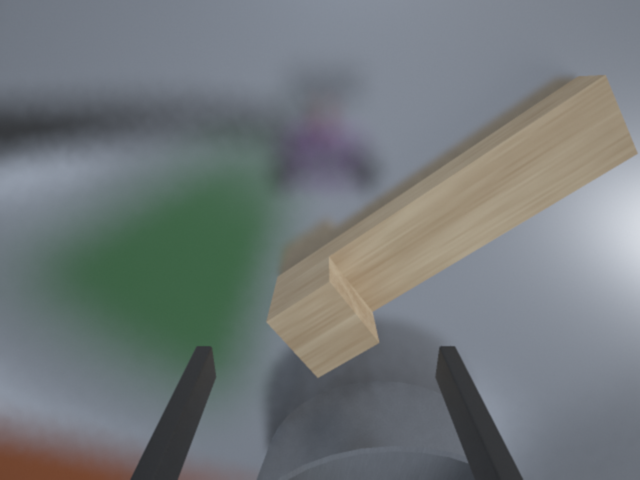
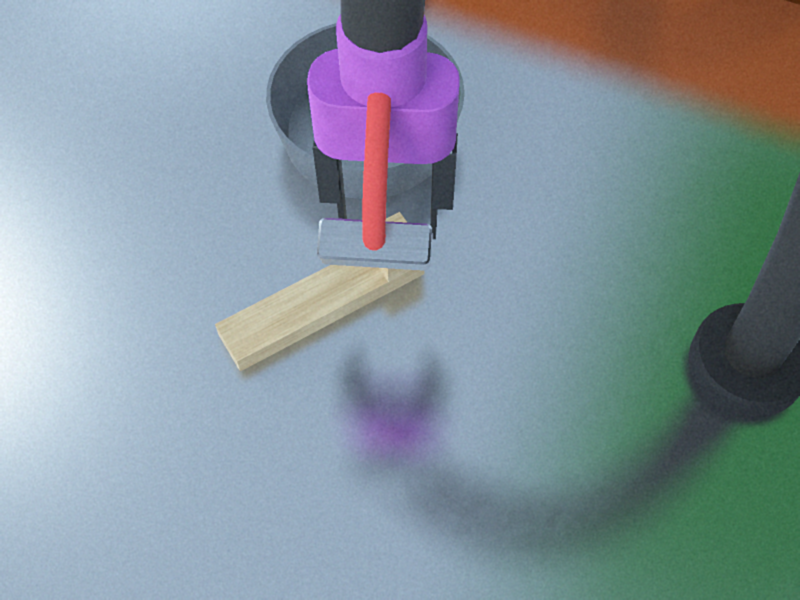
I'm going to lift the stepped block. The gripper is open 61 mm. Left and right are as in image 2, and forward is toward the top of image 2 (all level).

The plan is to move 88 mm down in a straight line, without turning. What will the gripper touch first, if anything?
The stepped block
